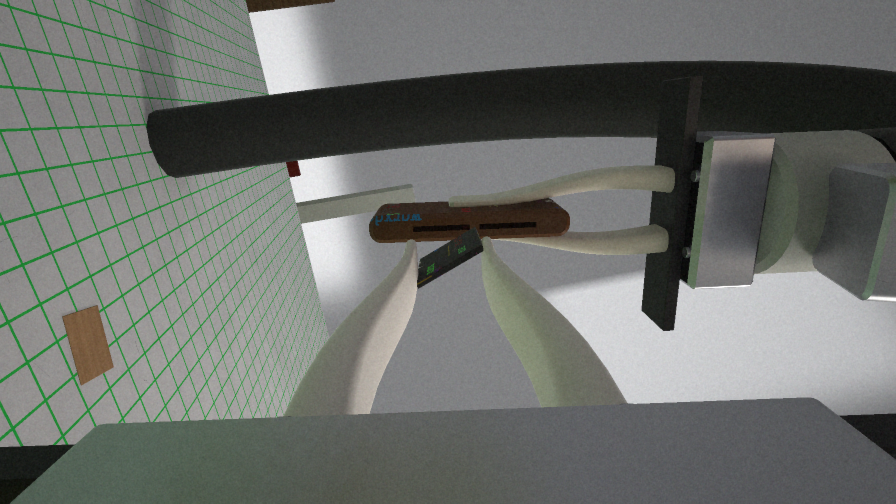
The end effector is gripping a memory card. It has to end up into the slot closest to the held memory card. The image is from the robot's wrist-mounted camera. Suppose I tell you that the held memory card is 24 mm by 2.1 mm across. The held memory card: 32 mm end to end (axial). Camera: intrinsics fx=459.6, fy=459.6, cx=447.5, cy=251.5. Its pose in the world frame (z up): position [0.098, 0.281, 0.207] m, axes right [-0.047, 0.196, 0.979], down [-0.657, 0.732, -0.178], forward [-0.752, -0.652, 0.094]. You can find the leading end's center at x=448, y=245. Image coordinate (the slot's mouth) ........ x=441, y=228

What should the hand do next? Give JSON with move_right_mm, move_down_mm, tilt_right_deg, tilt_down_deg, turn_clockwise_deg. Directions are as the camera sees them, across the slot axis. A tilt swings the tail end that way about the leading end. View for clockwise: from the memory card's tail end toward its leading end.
{"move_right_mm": -2.9, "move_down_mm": -0.7, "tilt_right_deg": 0, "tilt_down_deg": 4, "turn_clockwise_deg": 29}

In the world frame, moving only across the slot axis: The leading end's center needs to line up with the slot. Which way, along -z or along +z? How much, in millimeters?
2.7 mm -z

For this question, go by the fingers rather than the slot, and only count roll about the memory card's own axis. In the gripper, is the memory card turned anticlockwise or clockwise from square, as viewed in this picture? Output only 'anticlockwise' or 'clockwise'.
anticlockwise

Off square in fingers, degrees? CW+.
-28.9°

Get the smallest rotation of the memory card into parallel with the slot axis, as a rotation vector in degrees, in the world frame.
[0, 1, 4]

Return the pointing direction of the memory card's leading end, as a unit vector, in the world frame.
[-0.58, -0.80, 0.12]

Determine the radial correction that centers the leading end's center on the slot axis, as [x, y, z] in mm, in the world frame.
[0.8, -0.9, -2.7]

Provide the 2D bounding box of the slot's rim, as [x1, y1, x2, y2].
[412, 224, 470, 232]

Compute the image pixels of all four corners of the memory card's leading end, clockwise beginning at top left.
x=420, y=258, x=474, y=226, x=477, y=231, x=423, y=263

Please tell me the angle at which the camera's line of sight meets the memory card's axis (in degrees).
12.2

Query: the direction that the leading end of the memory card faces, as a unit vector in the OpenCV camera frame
[-0.01, -0.23, 0.97]

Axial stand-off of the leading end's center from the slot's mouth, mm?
Hard to tell from nearly end-on: about 16 to 37 mm. A side view would settle it.

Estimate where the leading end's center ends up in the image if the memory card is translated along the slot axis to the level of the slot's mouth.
x=448, y=229
